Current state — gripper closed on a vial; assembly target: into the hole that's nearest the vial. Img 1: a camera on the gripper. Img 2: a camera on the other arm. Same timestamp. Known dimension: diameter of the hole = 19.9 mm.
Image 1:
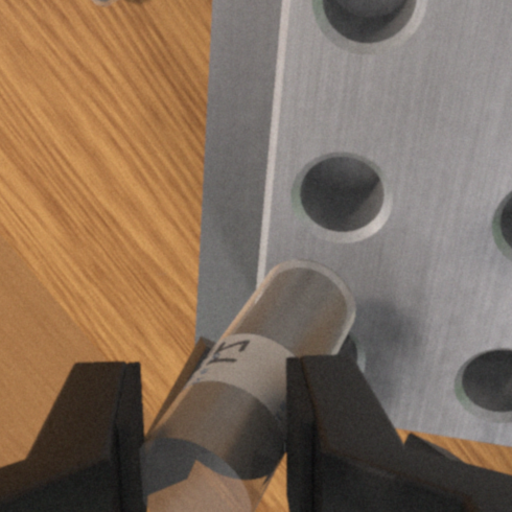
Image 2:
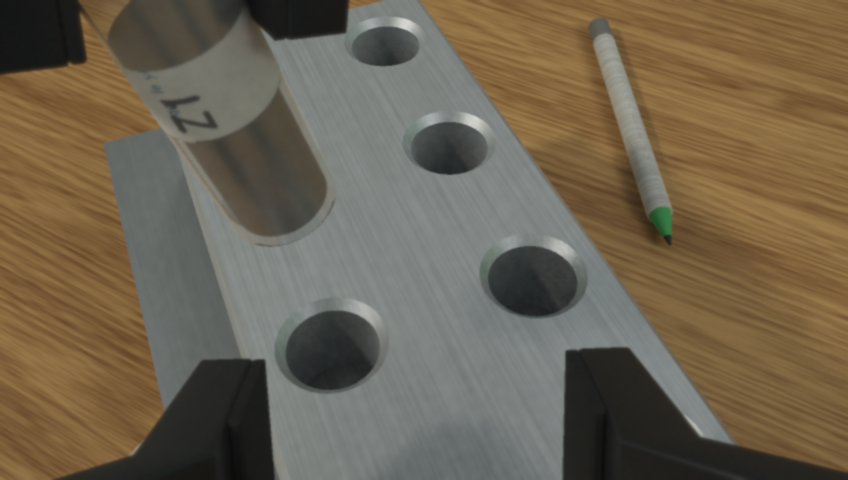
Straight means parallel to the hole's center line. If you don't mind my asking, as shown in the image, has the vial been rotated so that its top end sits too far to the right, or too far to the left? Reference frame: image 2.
Its top end sits 13° too far to the left.
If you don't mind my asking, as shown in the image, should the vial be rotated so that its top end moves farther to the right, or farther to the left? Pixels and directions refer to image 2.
Its top end should move 13° farther to the right.
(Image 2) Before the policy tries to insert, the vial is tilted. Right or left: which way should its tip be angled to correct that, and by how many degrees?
Left, 13 degrees
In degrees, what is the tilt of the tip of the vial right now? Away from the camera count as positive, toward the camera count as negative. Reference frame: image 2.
+3°
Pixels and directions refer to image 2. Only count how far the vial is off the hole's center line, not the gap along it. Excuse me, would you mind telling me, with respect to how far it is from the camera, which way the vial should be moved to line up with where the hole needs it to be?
Farther from the camera
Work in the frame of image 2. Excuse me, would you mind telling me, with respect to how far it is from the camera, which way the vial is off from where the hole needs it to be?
Too near the camera
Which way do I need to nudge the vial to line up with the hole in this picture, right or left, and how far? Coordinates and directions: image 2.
Right, 3.5 mm
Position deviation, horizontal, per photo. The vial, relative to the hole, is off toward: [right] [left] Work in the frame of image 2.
Left
